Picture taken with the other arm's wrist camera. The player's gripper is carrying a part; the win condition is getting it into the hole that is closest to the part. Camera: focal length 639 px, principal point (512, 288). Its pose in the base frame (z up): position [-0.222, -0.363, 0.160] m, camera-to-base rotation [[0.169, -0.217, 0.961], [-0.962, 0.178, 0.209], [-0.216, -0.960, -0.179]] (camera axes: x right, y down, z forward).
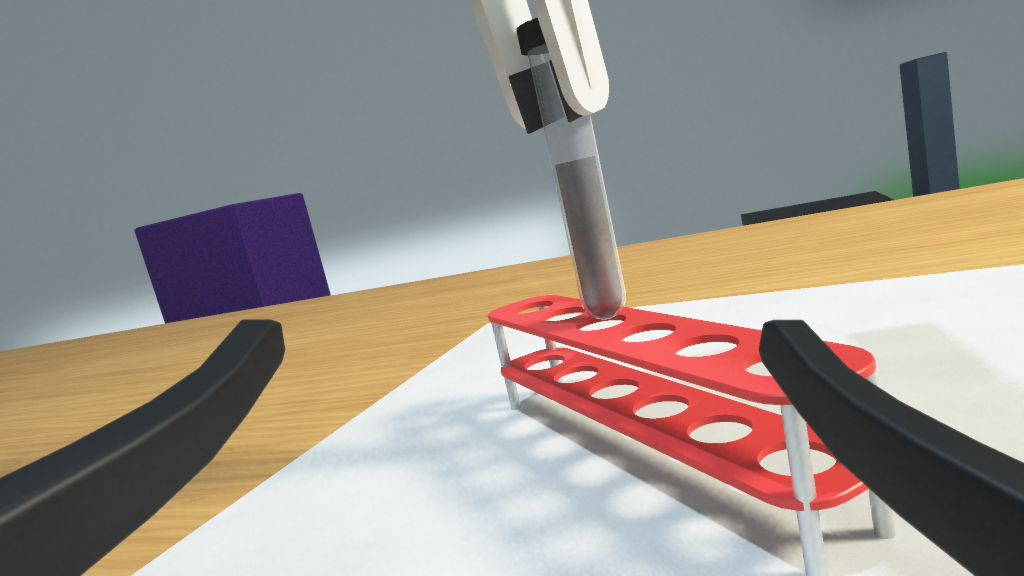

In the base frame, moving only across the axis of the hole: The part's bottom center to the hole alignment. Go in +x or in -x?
-x

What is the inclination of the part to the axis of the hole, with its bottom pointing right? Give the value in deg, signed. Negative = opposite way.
0

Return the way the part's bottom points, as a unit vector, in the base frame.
[-0.01, -0.01, -1.00]

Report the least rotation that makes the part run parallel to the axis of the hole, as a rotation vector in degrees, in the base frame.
[0, 0, 0]

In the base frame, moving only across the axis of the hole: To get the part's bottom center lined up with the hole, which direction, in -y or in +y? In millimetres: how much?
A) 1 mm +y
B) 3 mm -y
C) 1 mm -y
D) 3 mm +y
D

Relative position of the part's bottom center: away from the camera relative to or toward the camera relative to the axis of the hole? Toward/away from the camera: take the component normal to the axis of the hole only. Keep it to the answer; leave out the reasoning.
away

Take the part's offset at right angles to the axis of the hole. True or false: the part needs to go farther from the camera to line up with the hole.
False
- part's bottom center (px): (607, 317)
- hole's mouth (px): (600, 322)
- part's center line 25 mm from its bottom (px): (594, 255)
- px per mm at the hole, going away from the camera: 0.7
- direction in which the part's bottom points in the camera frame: [0.22, 0.96, 0.17]
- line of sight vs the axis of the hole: 75°

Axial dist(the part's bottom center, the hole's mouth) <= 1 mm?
yes
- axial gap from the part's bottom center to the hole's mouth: 0 mm
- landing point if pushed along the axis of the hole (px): (607, 318)
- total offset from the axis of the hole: 5 mm
